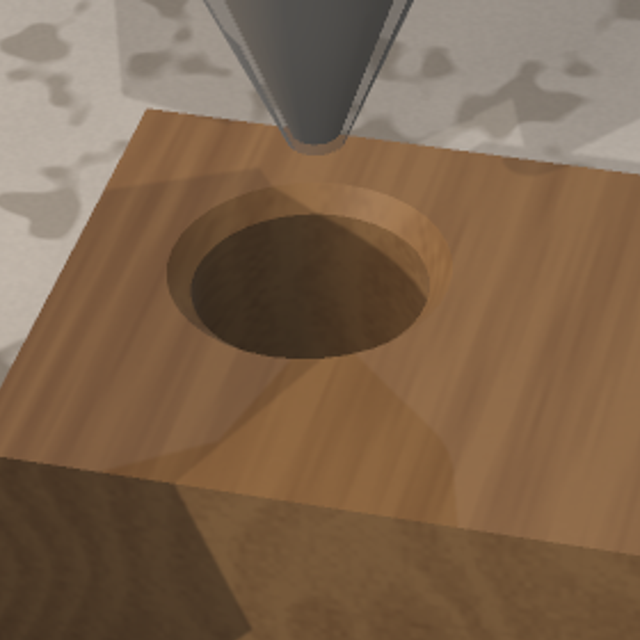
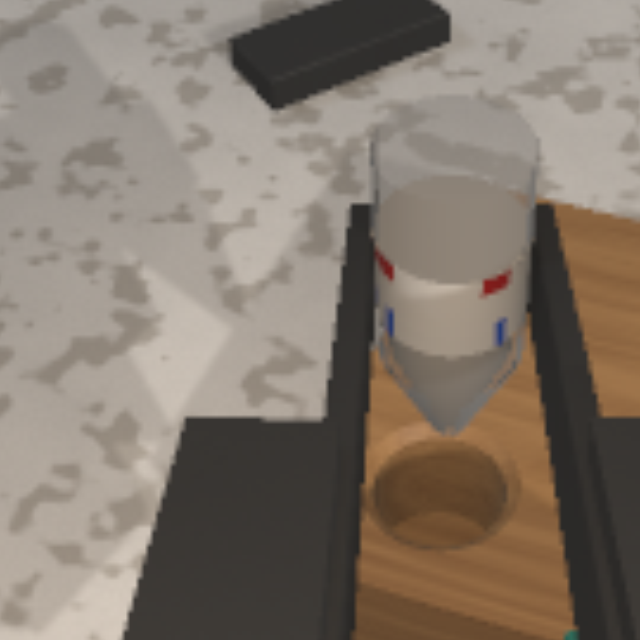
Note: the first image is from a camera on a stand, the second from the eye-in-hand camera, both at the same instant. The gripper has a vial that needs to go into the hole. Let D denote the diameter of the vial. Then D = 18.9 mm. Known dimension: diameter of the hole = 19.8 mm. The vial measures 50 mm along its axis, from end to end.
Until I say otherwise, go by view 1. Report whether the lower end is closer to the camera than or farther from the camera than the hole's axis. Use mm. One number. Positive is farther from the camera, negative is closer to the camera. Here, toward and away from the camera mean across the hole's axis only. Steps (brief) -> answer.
View 1: lower end at (316, 138), hole at (309, 267)
View 2: lower end at (448, 422), hole at (440, 483)
Let g be the gap along the axis, d the offset away from view 1's camera, and s the offset to the right in view 1
s ≈ 1.0 mm
In view 1 it looks 10.2 mm out along the axis: 0.79 g + 0.61 d = 10.2
In view 2 it looks 1.0 mm across the axis (right is positive): -1.0 d + 0.04 s = 1.0
Solving: g = 13.7 mm, d = -1.0 mm
=> -1.0
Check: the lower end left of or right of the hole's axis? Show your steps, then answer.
Lower end at (316, 138), hole at (309, 267)
Gap along the axis ≈ 13.6 mm
Pushed straight in, it lands at (322, 274)
Its miss has a component of 12.3 px right
Scale that way ≈ 12.15 px/mm
Offset = 12.3 / 12.15 = 1.0 mm
=> Right
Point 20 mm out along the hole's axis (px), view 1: (300, 64)
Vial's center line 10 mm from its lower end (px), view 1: (311, 31)
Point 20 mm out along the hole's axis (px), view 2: (441, 398)
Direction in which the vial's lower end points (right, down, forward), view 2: [0.00, 0.80, 0.60]
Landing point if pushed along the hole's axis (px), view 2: (446, 478)
